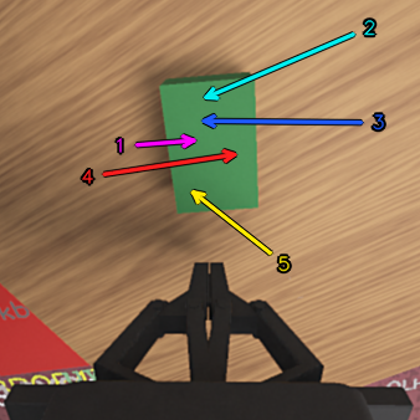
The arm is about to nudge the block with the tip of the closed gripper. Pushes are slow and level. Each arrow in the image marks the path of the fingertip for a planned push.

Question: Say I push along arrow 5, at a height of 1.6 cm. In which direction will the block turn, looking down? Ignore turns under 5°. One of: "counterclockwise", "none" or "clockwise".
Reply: clockwise
